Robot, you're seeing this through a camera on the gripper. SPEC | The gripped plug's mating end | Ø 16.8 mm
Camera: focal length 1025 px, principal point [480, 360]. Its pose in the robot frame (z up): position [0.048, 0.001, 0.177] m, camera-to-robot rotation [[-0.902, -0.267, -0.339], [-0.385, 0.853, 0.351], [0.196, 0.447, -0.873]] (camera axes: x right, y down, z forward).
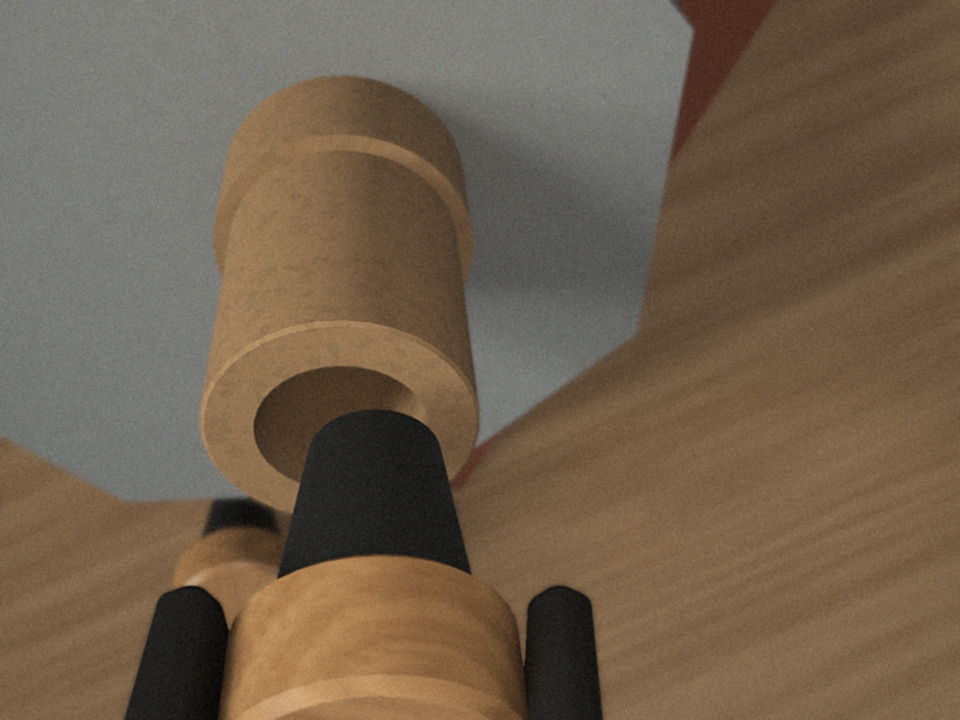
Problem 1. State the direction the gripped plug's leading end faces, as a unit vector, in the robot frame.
[-0.01, -0.27, -0.96]

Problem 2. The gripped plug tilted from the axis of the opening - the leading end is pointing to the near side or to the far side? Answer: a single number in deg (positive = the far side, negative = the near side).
-0.7

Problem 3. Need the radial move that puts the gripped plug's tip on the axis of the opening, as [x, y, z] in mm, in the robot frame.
[2.5, 2.3, -0.6]

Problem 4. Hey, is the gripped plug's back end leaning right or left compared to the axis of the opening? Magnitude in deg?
Left, 0.7°

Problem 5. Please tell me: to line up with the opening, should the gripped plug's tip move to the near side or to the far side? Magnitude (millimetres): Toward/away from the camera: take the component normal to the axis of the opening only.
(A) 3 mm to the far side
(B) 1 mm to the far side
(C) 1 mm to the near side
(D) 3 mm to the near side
B

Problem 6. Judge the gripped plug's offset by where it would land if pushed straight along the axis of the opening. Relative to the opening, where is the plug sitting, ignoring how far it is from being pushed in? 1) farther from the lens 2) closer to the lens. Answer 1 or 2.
2

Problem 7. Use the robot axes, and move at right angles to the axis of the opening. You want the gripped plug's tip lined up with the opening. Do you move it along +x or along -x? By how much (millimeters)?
+x, 3 mm
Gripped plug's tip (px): [375, 456]
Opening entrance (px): [342, 431]
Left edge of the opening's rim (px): [253, 432]
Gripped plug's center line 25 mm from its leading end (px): [375, 689]
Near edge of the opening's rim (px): [341, 365]
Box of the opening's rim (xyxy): [253, 365, 429, 490]
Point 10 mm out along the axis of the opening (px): [341, 506]
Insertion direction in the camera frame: [-0.09, -0.65, 0.75]
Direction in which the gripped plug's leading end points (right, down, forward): [-0.08, -0.66, 0.75]
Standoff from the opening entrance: 5 mm
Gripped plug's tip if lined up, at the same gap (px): [341, 466]
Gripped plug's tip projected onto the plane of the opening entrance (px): [374, 421]
